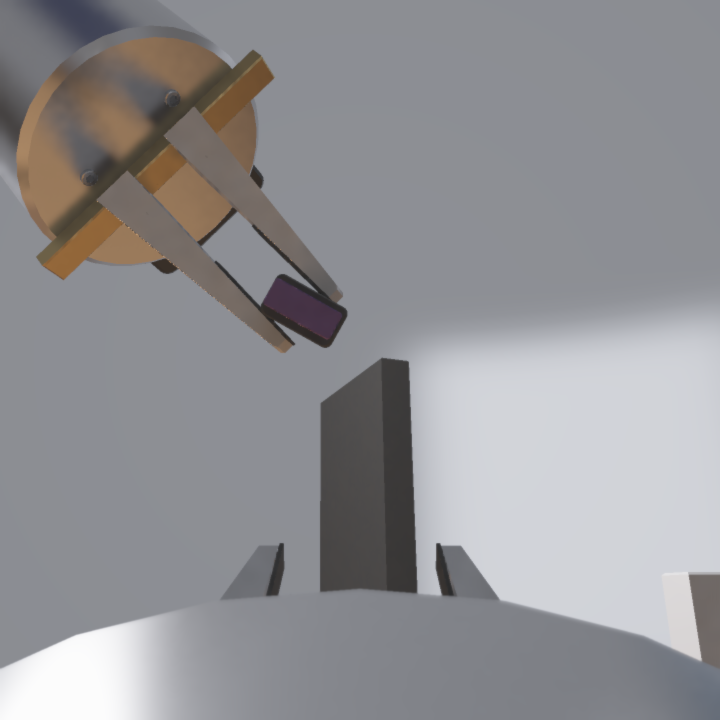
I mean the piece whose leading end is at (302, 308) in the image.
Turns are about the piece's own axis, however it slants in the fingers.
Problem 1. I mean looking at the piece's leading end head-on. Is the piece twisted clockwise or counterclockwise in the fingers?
counterclockwise

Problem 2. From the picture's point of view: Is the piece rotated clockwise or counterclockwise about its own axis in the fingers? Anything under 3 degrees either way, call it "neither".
counterclockwise

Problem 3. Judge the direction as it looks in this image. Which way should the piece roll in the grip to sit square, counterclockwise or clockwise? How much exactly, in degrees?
clockwise, 17 degrees

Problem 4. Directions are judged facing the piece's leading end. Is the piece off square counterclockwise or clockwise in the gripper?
counterclockwise
